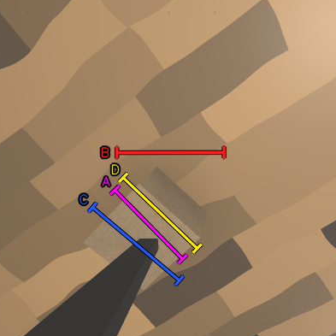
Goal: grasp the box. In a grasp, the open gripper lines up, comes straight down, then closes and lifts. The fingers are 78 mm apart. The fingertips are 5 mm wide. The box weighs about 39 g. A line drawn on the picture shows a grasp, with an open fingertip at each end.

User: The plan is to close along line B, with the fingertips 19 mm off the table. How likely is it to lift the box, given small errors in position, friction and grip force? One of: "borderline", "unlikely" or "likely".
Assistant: unlikely
